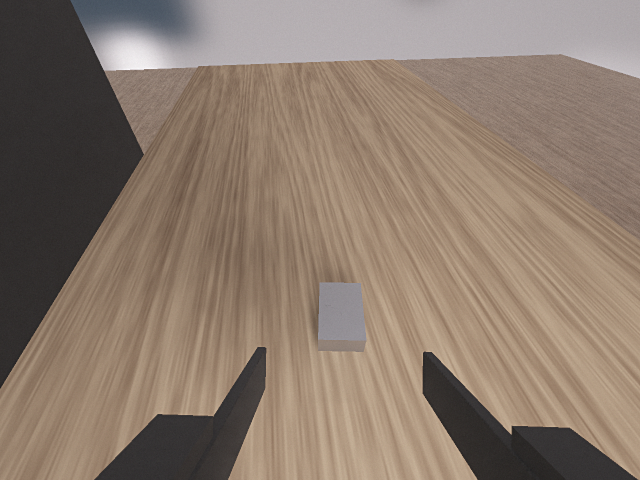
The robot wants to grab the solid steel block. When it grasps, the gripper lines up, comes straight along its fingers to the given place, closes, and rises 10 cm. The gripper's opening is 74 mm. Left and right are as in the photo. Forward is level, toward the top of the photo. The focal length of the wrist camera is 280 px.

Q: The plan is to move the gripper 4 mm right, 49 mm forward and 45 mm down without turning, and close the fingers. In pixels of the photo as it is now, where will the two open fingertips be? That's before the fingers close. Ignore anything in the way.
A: (289, 321) and (393, 324)

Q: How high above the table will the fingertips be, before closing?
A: 31 mm

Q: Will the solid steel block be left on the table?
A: Yes.

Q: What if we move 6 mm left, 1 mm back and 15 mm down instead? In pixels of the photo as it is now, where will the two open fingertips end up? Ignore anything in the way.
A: (258, 381) and (403, 385)

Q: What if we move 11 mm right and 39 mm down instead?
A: (295, 393) and (424, 397)

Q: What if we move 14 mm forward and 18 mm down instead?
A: (274, 355) and (407, 358)

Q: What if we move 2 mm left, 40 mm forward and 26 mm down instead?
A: (276, 320) and (391, 323)
